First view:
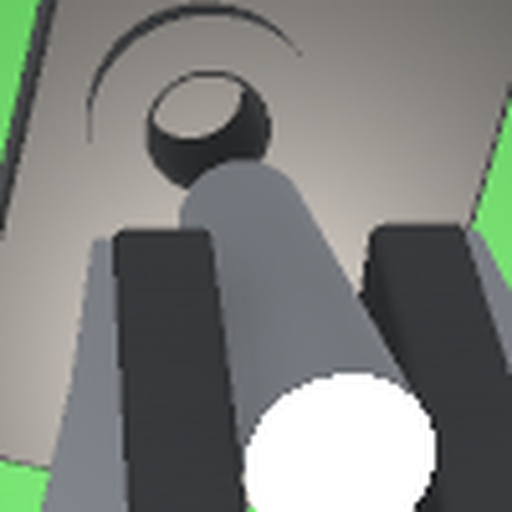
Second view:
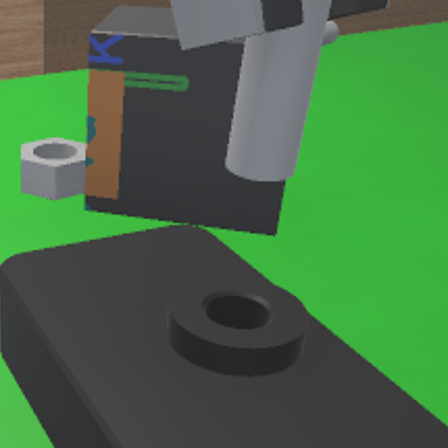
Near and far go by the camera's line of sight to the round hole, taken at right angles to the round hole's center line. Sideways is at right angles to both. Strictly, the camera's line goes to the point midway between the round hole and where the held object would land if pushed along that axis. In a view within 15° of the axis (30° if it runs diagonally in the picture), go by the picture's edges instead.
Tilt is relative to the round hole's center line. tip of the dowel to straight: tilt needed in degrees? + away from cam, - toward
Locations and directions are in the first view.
-2.0°
